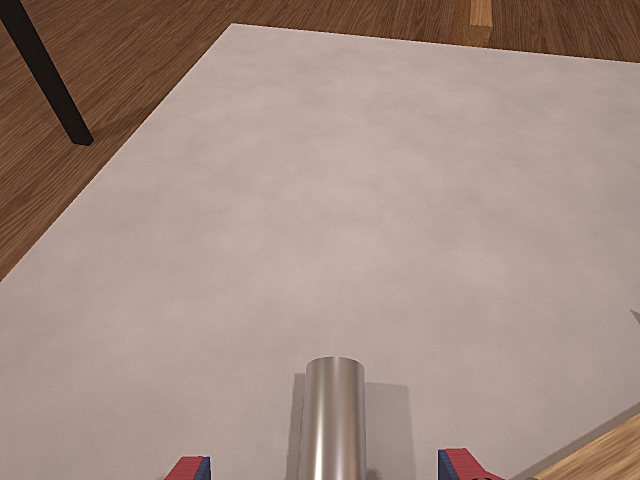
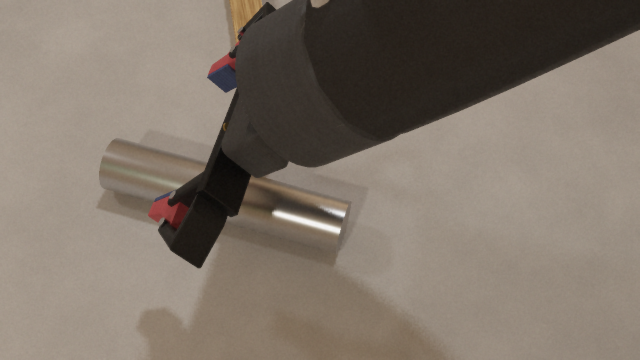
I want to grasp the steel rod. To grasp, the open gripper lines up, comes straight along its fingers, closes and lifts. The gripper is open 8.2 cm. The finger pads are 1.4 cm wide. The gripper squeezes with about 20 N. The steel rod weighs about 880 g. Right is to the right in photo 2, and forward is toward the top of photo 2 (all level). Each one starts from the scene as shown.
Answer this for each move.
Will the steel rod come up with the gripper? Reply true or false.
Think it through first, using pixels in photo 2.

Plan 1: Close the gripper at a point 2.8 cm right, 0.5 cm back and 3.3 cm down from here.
Open fingertips: (227, 248) and (268, 130)
Their height above the table: 3.1 cm
Way in: clear.
The fingers overlap it by 0.7 cm from their tips.
They meet a corner or a slope.
That's too steep for friction to hold.
Answer: false

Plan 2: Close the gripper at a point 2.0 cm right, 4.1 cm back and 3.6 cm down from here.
Open fingertips: (205, 312) and (250, 183)
Their height above the table: 2.9 cm
Way in: a finger hits the steel rod at (270, 185).
Answer: false
